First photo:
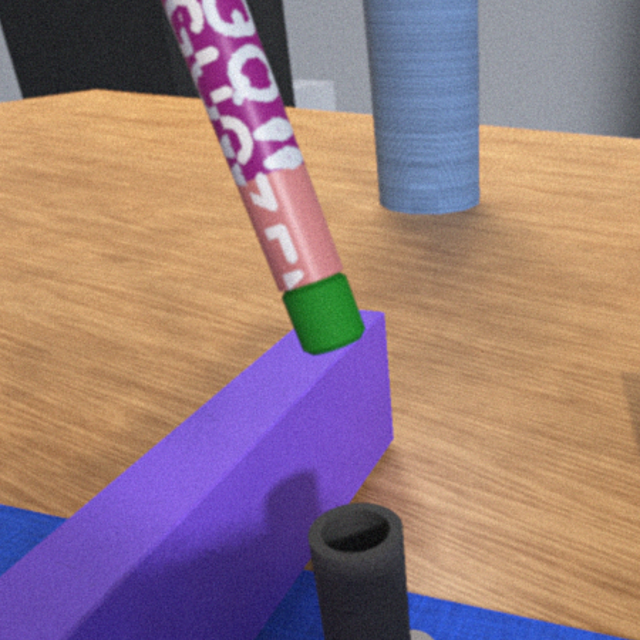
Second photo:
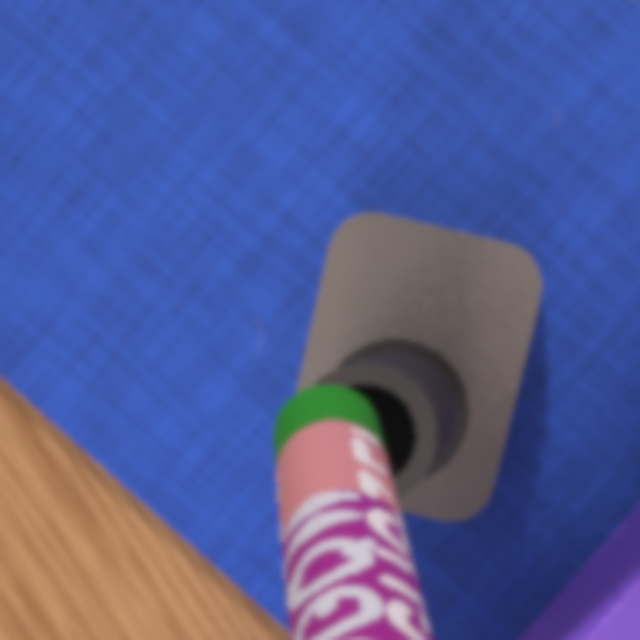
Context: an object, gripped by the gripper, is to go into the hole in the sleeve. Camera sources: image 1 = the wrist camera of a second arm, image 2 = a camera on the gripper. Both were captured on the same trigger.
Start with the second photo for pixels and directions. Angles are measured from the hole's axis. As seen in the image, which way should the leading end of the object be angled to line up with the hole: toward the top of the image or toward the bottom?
bottom
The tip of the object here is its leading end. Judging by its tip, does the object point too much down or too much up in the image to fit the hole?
up
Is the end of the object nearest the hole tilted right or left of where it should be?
left
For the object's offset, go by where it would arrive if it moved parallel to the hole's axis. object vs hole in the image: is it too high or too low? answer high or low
high
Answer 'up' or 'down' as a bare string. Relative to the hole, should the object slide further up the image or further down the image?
down
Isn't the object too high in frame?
Yes
